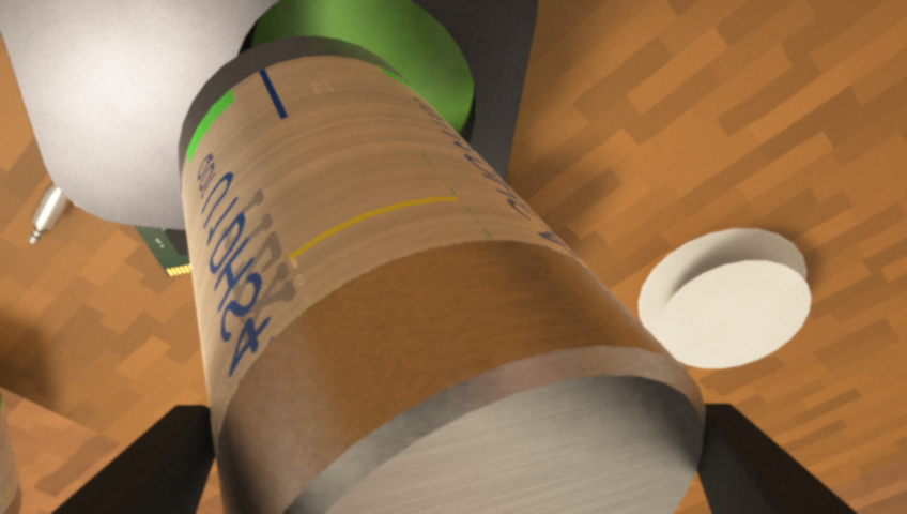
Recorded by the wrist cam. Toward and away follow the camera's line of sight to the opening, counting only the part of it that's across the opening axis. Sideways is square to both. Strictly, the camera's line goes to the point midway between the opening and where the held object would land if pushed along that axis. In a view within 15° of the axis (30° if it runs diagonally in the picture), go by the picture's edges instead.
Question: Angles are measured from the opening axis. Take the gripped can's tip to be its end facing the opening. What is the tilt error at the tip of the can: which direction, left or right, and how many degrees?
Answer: Left, 20°
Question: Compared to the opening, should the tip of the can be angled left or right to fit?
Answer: Right.
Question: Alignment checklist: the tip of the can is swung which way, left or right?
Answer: left
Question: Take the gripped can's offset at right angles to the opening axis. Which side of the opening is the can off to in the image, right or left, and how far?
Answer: Left, 7.5 mm
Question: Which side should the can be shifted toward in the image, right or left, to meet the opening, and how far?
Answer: Right, 7.5 mm
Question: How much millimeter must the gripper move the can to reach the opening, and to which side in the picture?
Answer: 7.5 mm to the right
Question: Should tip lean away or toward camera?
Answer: toward
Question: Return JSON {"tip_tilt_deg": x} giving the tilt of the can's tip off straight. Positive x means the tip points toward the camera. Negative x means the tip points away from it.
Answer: {"tip_tilt_deg": -10}
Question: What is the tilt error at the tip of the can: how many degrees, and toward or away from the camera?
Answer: 10° away from the camera
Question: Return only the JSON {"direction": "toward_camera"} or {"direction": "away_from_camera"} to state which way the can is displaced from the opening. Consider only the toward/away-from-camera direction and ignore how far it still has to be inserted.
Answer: {"direction": "away_from_camera"}
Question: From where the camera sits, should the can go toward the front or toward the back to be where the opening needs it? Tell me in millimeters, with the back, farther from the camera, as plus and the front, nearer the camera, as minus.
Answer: -5.9 mm
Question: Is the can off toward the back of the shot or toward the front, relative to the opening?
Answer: Toward the back
